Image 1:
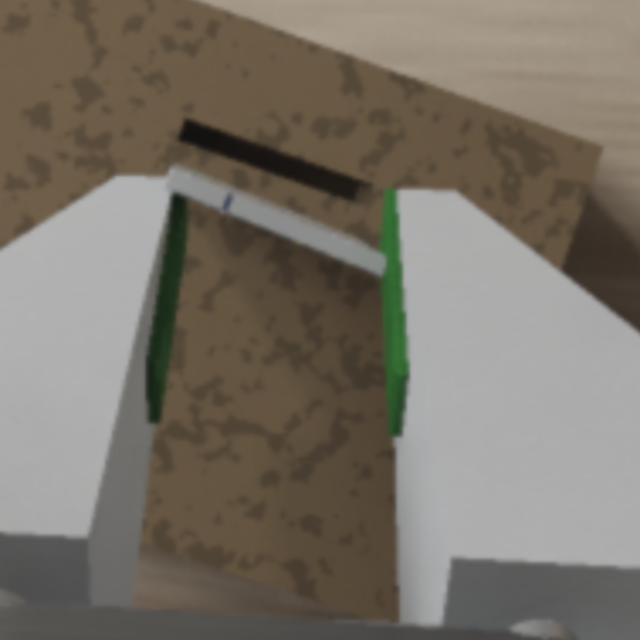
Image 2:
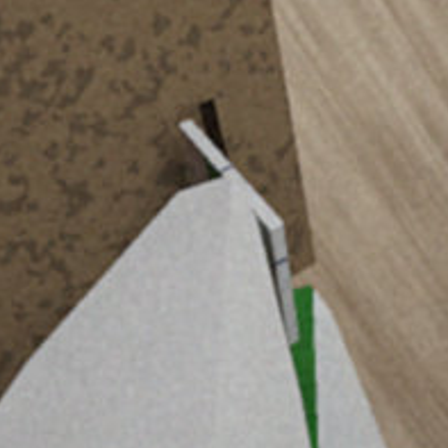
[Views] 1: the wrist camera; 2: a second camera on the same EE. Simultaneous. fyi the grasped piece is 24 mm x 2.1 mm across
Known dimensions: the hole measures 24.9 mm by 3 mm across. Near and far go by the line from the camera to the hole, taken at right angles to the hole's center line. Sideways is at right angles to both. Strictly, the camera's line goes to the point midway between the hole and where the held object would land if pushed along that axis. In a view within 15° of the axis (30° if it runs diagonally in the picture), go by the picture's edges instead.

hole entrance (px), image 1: (275, 162)
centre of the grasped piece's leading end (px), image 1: (262, 208)
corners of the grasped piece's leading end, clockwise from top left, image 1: (174, 162), (355, 237), (349, 253), (168, 178)
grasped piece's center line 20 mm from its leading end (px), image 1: (271, 216)
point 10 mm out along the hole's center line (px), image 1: (282, 161)
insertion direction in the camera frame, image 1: [-0.06, -0.02, 1.00]
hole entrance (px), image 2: (219, 157)
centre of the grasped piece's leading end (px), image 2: (196, 178)
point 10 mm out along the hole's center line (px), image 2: (246, 185)
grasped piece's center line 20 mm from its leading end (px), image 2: (248, 241)
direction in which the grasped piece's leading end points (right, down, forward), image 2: [-0.49, -0.44, 0.75]
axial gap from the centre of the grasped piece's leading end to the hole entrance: 2.2 mm
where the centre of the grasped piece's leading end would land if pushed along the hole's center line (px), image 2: (190, 171)
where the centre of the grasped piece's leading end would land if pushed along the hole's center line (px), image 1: (260, 207)
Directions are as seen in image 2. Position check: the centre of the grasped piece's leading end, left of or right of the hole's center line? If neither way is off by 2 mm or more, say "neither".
left
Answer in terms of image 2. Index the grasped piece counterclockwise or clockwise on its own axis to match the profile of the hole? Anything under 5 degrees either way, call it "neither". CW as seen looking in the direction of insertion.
neither
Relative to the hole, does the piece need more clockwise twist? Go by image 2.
No.
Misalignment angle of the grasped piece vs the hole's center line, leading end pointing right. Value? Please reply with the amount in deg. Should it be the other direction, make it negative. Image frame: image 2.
2
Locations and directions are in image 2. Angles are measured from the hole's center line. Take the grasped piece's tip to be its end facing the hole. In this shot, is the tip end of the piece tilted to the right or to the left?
It's tilted to the right.
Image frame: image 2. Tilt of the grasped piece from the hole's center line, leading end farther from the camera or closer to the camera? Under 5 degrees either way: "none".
none
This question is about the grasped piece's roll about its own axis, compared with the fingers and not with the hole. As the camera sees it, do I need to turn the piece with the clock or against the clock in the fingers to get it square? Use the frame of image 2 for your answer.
against
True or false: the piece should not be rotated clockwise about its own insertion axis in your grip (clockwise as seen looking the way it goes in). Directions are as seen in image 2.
True
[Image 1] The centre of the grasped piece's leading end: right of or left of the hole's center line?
left
